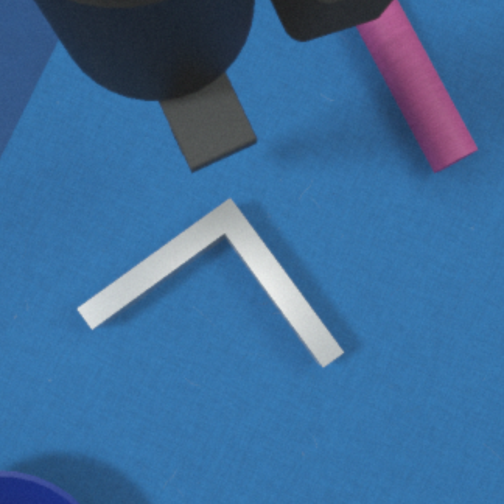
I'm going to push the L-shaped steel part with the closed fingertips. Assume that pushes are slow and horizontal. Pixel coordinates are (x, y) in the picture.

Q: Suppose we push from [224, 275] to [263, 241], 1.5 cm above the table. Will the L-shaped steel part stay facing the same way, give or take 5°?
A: Yes.
